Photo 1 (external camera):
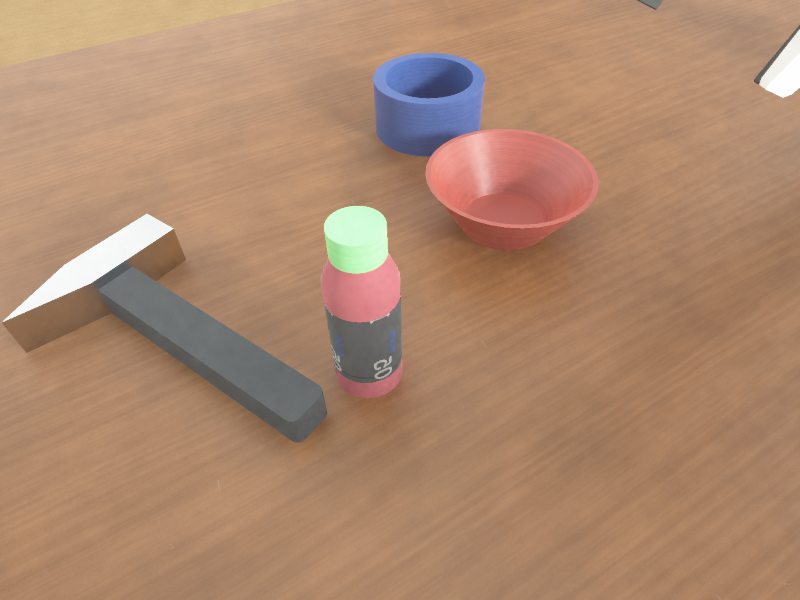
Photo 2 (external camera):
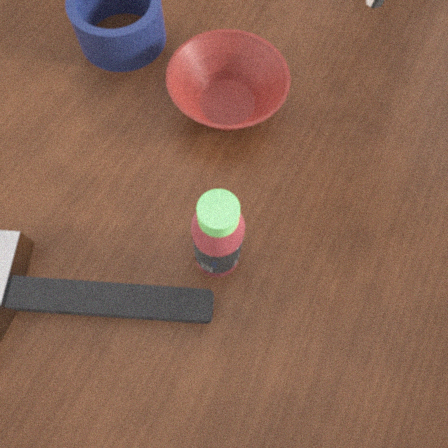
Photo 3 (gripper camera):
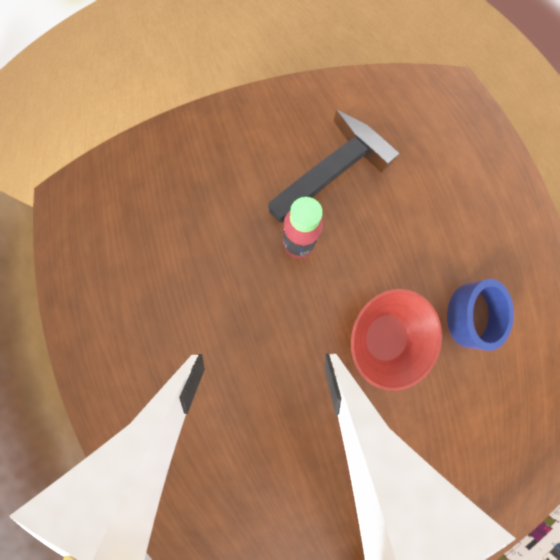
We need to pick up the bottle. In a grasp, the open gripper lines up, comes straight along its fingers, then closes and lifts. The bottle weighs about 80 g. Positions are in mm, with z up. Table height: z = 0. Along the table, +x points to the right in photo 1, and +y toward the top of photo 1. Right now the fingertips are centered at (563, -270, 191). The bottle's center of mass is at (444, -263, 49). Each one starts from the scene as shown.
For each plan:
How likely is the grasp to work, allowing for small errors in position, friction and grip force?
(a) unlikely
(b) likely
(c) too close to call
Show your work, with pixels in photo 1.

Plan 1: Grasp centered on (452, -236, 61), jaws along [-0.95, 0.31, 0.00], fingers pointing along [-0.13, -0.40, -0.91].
Open fingertips: (325, 251) and (438, 275)
Their height above the table: 61 mm
Way in: clear.
Between the pads: nothing. They close 4 mm to the side of it.
Answer: a

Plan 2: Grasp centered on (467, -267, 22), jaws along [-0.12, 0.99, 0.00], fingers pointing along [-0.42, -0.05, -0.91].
Open fingertips: (401, 309) and (416, 402)
Their height above the table: 22 mm
Way in: clear.
The fingers overlap it by 4 mm from their tips.
They only catch its edge, so the first finger pushes it aside.
Answer: a

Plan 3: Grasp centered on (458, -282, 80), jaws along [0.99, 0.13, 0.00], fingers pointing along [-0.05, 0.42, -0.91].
Open fingertips: (317, 307) and (457, 293)
Their height above the table: 80 mm
Way in: clear.
The fingers overlap it by 1 mm from their tips.
They only catch its edge, so the first finger pushes it aside.
Answer: a

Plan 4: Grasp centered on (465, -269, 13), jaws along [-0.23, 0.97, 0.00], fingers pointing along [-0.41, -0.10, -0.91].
Open fingertips: (393, 322) and (420, 413)
Their height above the table: 13 mm
Way in: clear.
The fingers overlap it by 9 mm from their tips.
They only catch its edge, so the first finger pushes it aside.
Answer: a

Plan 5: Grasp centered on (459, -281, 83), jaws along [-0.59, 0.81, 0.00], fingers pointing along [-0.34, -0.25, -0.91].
Open fingertips: (353, 257) and (436, 340)
Their height above the table: 83 mm
Way in: a finger hits the bottle at (363, 207).
Answer: a

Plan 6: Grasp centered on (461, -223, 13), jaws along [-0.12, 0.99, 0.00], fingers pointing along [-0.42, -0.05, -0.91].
Open fingertips: (392, 269) and (404, 346)
Their height above the table: 13 mm
Way in: a finger hits the bottle at (400, 341).
Answer: a
